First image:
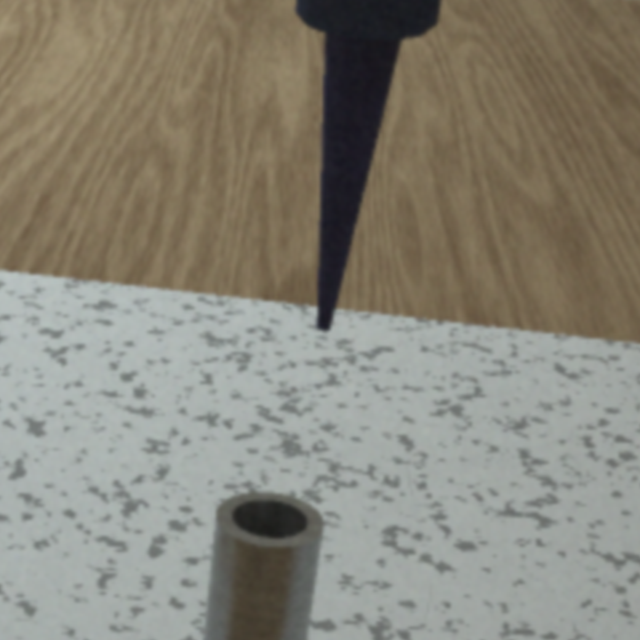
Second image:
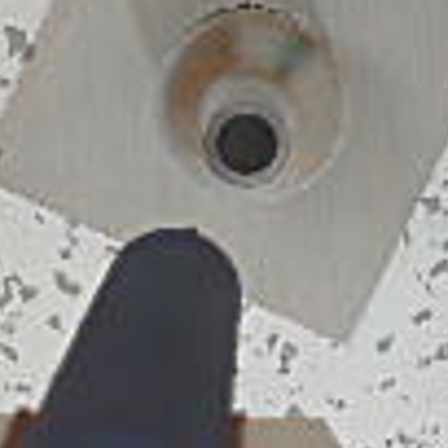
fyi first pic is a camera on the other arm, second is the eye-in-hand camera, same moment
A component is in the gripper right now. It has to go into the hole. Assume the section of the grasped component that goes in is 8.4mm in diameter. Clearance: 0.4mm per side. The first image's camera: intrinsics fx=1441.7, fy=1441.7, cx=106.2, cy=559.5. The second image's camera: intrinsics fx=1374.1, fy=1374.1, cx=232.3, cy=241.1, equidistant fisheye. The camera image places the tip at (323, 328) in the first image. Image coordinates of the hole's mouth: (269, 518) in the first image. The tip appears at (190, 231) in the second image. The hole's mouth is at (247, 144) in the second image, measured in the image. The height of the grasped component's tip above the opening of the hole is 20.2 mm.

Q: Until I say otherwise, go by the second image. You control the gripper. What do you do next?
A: Move the component 7.1 mm right and 8.8 mm up in the image. Then guide it straight in.
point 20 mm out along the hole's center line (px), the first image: (288, 364)
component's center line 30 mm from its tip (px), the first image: (359, 66)
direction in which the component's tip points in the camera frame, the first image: [-0.05, 0.84, 0.53]
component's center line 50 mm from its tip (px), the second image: (161, 333)
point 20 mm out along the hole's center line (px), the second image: (244, 164)
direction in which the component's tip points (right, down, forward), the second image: [0.03, -0.20, 0.98]
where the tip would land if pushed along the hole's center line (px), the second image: (198, 204)
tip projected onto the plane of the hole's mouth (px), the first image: (303, 479)
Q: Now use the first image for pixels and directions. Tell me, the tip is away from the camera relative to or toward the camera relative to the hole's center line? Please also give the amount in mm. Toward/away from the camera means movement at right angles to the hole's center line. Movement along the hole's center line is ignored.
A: away, 10.8 mm
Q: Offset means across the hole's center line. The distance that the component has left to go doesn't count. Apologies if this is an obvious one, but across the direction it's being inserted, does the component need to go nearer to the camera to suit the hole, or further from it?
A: nearer
